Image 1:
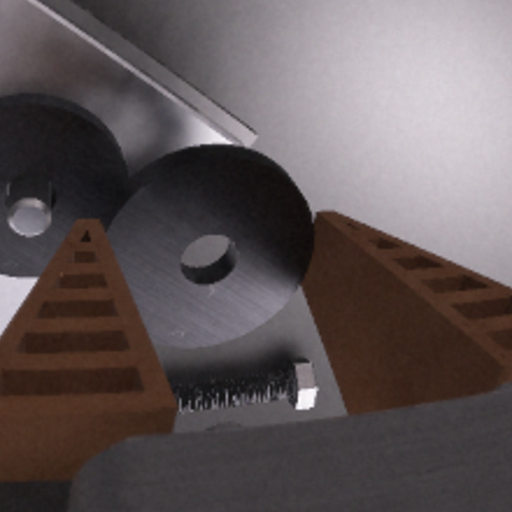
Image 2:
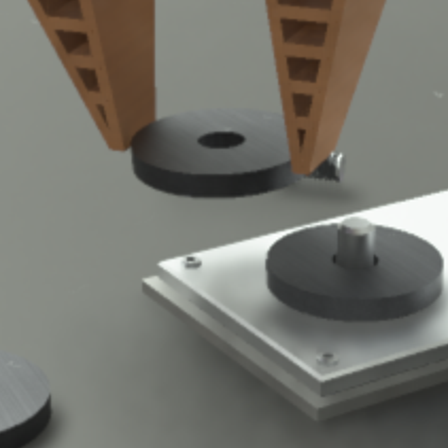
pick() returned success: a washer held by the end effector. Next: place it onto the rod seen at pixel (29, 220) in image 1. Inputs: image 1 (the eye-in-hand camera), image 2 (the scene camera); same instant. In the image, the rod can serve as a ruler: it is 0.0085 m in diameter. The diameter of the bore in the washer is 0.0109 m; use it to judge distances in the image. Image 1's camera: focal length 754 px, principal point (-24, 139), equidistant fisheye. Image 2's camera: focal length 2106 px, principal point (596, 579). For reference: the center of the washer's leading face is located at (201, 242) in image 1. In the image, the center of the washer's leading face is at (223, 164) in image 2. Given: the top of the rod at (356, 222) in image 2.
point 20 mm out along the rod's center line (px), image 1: (28, 280)
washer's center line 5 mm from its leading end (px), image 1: (208, 257)
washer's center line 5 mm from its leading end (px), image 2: (222, 143)
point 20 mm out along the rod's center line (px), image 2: (357, 139)
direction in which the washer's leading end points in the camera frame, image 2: [-0.02, 0.84, 0.54]
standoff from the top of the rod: 8.3 mm
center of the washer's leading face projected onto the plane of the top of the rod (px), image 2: (224, 198)
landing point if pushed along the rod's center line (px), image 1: (194, 219)
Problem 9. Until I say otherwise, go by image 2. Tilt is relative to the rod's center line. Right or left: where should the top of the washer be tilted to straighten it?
right
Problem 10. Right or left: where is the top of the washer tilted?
left
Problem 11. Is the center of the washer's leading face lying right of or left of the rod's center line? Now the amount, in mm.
left, 29.9 mm
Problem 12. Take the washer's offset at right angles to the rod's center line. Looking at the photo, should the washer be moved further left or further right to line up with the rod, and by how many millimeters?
Further right, 29.9 mm
